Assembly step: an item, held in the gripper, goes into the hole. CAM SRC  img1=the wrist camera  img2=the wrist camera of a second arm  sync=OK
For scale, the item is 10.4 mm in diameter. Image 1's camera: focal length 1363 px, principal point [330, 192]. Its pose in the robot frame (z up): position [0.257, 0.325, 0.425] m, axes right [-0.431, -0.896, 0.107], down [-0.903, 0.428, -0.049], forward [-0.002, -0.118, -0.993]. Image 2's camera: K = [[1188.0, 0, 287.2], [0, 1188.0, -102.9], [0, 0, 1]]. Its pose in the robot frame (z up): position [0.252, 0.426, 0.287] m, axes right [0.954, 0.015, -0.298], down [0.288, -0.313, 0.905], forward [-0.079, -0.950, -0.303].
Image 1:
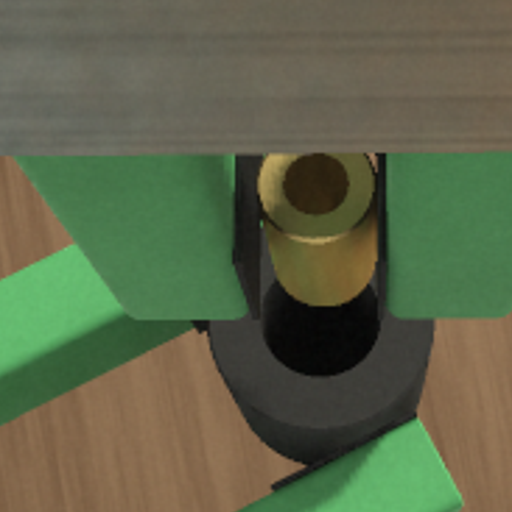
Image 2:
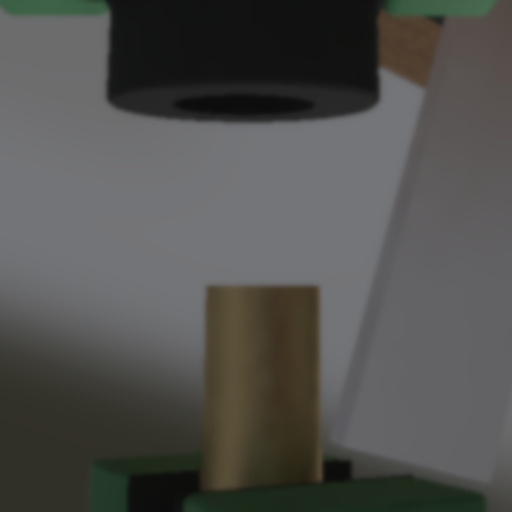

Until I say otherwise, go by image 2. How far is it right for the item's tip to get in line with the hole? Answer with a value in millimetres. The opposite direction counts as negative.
-1.9
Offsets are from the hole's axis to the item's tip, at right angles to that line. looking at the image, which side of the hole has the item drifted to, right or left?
right
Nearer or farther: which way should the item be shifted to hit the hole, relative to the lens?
Nearer
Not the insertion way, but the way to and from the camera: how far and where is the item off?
1.9 mm too far from the camera
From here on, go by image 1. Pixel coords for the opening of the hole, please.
[320, 317]
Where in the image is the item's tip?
[324, 256]
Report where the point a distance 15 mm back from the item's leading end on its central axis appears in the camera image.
[319, 212]
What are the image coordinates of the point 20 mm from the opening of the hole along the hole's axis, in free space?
[313, 271]
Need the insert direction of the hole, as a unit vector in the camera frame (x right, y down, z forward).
[0.03, 0.32, 0.95]
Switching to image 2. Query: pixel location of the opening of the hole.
[243, 105]
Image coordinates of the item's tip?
[262, 285]
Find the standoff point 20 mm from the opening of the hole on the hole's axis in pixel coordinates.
[241, 331]
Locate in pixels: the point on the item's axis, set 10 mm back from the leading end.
[262, 404]
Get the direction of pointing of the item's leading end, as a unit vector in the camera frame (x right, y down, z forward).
[0.00, -0.95, 0.31]
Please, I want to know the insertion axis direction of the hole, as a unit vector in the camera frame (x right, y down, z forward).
[0.00, -0.95, 0.31]
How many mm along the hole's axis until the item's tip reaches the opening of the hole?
16.1 mm
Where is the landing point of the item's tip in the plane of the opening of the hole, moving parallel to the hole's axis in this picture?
[263, 108]
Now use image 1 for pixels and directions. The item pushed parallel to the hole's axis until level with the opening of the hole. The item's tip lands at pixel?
[328, 295]
